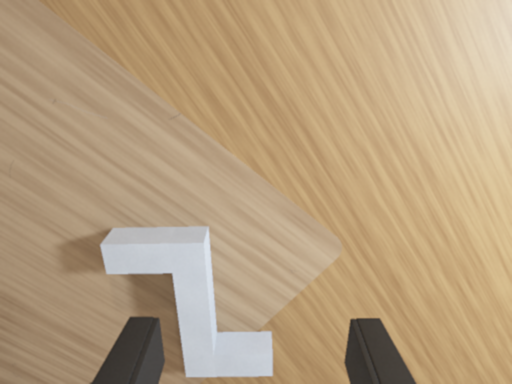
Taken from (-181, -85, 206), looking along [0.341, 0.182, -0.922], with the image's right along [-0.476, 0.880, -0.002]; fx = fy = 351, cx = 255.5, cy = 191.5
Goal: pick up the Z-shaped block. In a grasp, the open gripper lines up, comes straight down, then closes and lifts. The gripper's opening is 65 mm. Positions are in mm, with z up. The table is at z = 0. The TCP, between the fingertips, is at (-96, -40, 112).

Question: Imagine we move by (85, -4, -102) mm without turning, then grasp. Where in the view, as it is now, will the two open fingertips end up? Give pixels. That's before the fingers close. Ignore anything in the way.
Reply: (146, 306) and (239, 306)

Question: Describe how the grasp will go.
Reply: It's held firmly, and lifts cleanly.

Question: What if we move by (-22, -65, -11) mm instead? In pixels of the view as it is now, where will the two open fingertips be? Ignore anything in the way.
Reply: (11, 197) and (210, 199)

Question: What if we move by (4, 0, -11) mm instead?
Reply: (165, 324) and (333, 325)

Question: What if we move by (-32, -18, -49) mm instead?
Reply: (180, 190) and (327, 191)

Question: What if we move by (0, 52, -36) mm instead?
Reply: (283, 320) and (420, 321)

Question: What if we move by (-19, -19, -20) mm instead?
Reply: (148, 247) and (320, 248)

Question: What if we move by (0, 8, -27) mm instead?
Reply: (195, 297) and (347, 298)

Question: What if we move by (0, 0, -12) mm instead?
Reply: (170, 316) and (339, 317)
